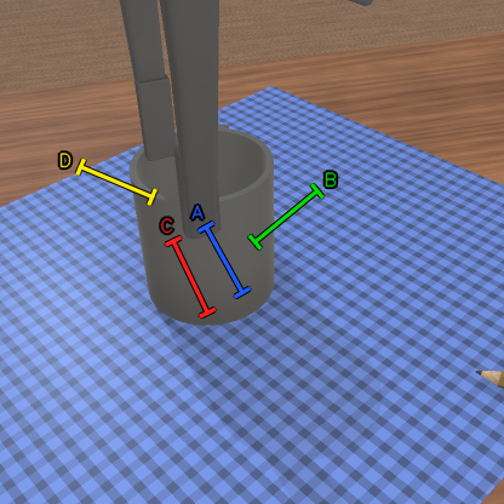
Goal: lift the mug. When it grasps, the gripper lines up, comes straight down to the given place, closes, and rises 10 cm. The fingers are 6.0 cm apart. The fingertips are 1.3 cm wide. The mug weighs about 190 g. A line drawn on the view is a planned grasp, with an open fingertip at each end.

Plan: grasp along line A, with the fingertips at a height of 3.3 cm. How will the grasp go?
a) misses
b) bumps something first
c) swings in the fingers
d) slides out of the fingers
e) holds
e
